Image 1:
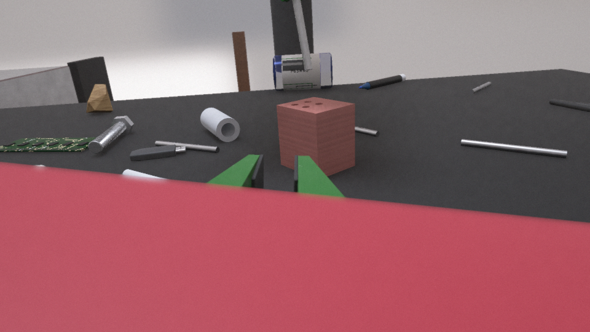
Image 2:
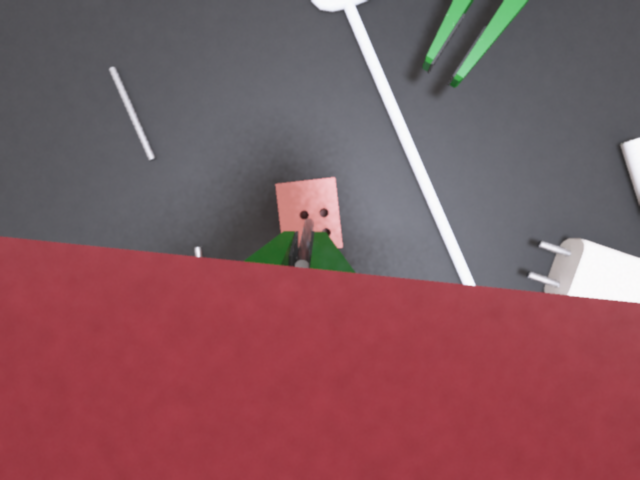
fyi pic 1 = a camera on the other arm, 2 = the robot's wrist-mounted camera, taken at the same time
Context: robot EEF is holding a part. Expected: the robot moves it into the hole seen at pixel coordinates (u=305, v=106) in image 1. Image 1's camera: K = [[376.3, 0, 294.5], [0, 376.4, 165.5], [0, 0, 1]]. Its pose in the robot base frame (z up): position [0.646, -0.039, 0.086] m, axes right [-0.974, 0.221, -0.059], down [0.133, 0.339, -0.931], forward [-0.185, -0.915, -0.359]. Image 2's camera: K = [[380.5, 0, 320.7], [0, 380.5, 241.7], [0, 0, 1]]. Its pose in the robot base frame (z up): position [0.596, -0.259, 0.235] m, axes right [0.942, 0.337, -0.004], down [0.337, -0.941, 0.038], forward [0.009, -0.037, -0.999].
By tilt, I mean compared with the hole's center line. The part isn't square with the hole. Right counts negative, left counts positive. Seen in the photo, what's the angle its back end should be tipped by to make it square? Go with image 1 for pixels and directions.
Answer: -8°

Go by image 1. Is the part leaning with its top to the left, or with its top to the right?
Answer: Top to the left

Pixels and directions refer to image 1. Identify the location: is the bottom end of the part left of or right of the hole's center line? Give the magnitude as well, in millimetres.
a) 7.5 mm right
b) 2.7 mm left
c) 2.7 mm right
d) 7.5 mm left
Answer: c

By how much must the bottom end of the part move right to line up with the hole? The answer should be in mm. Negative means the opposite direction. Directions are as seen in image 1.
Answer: -2.7

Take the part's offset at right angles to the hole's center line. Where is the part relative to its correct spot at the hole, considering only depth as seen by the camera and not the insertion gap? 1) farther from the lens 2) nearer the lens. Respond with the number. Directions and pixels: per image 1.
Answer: 1

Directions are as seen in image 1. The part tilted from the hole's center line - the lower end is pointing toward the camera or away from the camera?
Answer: Toward

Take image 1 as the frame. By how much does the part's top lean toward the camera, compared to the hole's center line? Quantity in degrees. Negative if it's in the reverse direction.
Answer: -12

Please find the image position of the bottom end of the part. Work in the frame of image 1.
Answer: (308, 69)

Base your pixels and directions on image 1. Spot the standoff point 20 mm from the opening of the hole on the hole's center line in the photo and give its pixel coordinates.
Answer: (304, 72)

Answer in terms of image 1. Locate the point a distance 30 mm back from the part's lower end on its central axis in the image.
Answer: (299, 17)

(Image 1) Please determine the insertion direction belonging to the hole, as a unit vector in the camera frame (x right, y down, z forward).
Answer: [0.06, 0.93, 0.36]

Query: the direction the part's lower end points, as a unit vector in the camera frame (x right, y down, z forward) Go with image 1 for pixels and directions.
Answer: [0.18, 0.97, 0.15]

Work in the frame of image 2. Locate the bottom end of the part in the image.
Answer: (309, 223)

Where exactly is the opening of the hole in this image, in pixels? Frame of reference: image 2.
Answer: (324, 212)

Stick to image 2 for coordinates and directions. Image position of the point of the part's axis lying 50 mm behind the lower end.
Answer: (303, 257)

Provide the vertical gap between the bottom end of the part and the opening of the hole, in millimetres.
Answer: 20.2 mm

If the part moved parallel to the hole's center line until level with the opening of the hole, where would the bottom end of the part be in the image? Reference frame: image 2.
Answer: (310, 223)

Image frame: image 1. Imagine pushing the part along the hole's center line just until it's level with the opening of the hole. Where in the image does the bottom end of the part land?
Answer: (310, 103)

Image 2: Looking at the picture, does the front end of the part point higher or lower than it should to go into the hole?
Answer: higher

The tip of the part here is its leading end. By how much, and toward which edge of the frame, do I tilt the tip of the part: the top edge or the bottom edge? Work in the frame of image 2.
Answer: 14° toward the bottom edge
